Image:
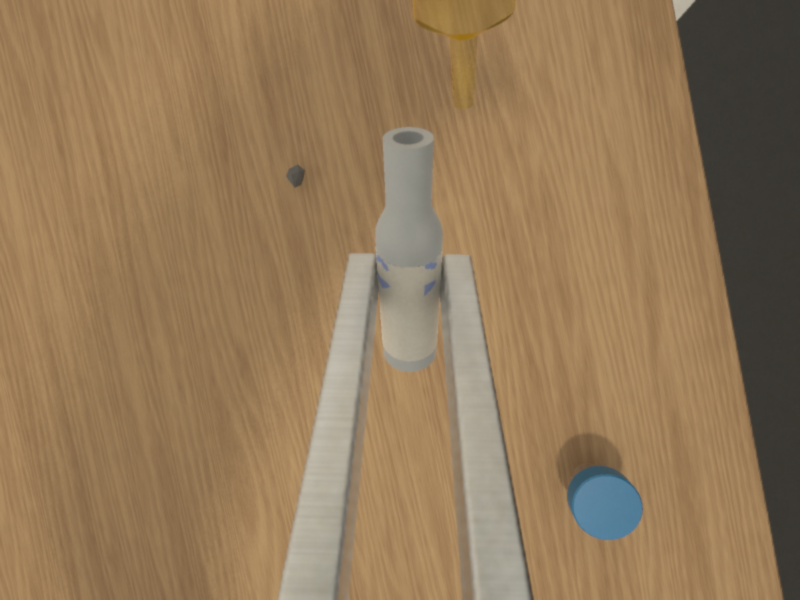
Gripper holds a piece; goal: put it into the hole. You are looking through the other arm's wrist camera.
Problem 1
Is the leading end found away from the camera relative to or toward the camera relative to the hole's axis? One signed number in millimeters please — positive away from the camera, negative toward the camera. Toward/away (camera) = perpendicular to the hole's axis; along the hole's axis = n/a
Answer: 3.6

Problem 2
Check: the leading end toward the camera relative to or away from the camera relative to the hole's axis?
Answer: Away

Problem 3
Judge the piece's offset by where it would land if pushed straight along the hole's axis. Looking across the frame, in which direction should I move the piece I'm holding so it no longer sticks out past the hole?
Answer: To the left.

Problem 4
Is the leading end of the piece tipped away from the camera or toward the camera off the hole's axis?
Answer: Away

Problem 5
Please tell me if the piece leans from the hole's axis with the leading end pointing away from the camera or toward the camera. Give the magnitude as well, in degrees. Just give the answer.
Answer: Away, 12°

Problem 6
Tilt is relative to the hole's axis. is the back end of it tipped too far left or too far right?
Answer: left

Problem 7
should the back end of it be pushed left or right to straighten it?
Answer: right

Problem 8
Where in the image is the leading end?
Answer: [463, 103]

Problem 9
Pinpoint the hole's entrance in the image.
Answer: [408, 137]

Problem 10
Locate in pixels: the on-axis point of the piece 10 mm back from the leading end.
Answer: [463, 37]

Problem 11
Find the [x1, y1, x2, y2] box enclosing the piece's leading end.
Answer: [453, 98, 473, 109]

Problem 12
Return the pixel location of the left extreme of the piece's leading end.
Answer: [453, 104]

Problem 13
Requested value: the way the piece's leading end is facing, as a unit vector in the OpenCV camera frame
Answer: [0.12, 0.57, 0.81]

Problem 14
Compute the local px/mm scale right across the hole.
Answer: 6.3

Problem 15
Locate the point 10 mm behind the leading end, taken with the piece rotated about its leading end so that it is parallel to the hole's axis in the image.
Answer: [468, 31]

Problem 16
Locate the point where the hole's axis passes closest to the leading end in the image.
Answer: [407, 112]

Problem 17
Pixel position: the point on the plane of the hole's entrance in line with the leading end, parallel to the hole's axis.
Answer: [461, 128]
